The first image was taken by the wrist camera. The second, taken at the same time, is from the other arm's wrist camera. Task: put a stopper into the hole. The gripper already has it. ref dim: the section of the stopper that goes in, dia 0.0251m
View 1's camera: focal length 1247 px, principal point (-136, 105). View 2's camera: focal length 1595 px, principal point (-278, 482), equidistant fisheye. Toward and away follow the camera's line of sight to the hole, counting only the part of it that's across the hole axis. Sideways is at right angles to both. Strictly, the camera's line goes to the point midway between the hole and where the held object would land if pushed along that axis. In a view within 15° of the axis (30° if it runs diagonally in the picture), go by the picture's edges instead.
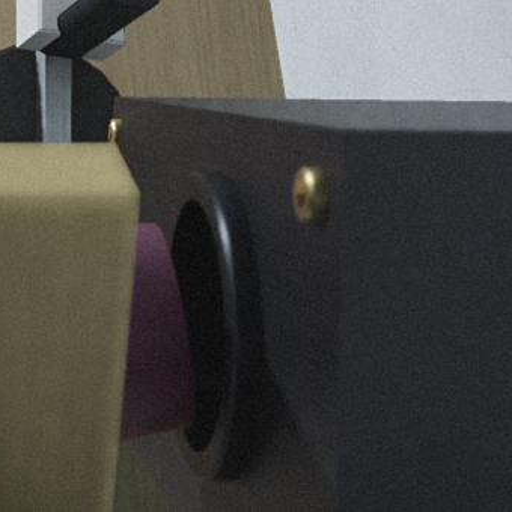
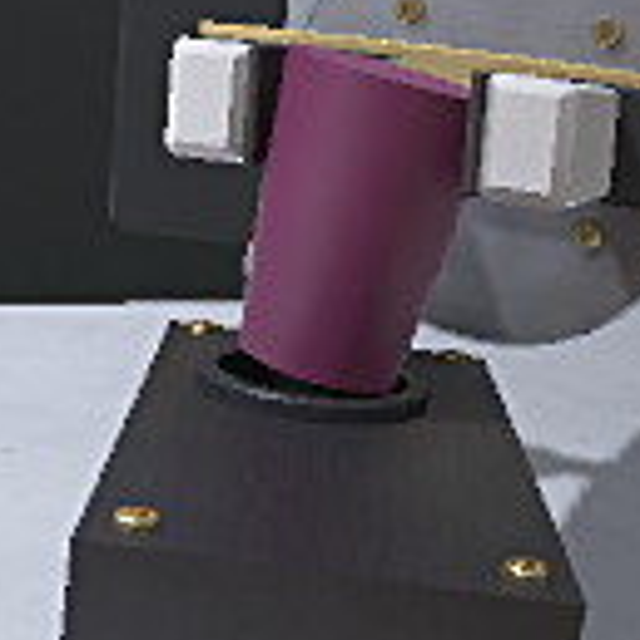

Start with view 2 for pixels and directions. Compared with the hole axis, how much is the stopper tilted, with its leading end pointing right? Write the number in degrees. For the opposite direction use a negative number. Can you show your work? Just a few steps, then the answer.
Leading end at (316, 360)
30 mm back along its center line: (376, 137)
If it were straight, that would be at (338, 129)
The difference has a component of 38.3 px right
At about 7.92 px/mm, that's 38.3 / 7.92 = 4.8 mm
Its rear end leans asin(4.8 / 30) = 9° that way, so its leading end points left
Answer: -9
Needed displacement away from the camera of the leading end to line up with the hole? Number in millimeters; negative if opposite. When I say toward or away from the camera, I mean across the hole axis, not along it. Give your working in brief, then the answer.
View 2: leading end at (316, 360), hole at (312, 371)
View 1: leading end at (170, 323), hole at (192, 323)
Let g be the gap along the axis, d the offset away from view 2's camera, and s the offset to the right in view 2
s ≈ 0.4 mm
In view 2 it looks 1.5 mm out along the axis: 0.97 g + 0.23 d = 1.5
In view 1 it looks 2.2 mm out along the axis: 0.97 g - 0.22 d + 0.05 s = 2.2
Solving: g = 1.9 mm, d = -1.5 mm
Answer: 1.5
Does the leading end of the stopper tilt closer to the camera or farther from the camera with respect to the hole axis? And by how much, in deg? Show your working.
If it were straight, the stopper would be seen about 77° from end-on
It's seen about 75° from end-on
Its rear end leans 77 - 75 = 2° closer to the camera, so its leading end points farther from the camera
Answer: 2° farther
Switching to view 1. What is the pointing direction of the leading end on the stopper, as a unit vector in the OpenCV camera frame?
[0.99, -0.15, -0.08]
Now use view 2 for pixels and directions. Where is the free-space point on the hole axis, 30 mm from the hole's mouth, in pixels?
(334, 142)
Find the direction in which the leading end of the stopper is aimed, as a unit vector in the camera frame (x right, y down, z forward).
[-0.15, 0.90, 0.41]
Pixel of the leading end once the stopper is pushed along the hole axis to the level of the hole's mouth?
(315, 375)
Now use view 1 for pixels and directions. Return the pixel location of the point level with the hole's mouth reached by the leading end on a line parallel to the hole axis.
(189, 323)
